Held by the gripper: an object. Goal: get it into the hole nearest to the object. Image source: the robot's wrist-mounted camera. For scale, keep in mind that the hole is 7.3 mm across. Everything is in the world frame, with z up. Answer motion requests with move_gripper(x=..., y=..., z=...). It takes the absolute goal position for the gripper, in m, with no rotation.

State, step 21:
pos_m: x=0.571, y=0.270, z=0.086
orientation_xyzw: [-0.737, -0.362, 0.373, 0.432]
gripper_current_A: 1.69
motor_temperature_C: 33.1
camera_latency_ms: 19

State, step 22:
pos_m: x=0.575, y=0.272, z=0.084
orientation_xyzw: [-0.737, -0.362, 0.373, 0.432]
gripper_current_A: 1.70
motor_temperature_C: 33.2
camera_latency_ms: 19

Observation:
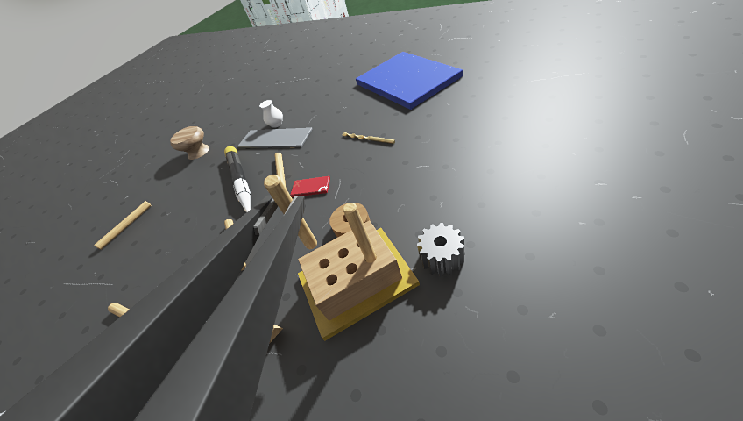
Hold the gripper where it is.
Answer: move_gripper(x=0.575, y=0.272, z=0.084)

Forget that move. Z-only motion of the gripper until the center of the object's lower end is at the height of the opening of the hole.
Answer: move_gripper(x=0.575, y=0.272, z=0.063)
